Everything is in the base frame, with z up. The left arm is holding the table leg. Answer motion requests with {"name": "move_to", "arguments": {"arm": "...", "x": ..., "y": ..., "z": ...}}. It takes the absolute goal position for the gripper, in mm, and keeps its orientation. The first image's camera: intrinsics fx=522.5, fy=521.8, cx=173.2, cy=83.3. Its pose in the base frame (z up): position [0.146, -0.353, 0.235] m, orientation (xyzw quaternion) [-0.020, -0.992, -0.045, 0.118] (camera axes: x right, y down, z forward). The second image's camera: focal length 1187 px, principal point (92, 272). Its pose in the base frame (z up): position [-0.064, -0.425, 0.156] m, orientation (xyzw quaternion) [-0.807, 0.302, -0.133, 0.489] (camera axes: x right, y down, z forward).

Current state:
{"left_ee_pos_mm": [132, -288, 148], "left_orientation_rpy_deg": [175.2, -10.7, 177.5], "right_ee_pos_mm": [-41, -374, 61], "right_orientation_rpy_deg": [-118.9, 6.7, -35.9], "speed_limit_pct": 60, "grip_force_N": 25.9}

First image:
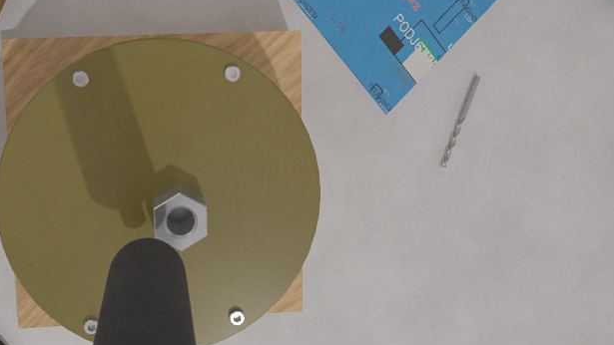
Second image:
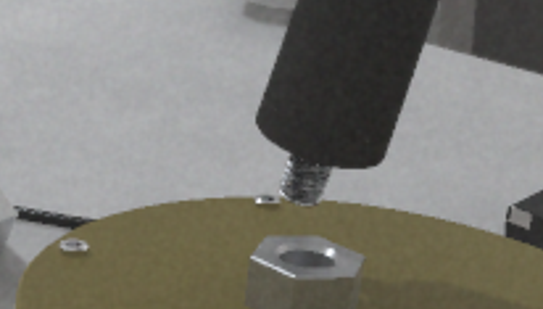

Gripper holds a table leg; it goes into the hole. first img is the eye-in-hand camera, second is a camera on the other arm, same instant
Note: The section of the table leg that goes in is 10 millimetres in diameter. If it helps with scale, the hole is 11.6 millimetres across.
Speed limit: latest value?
60%
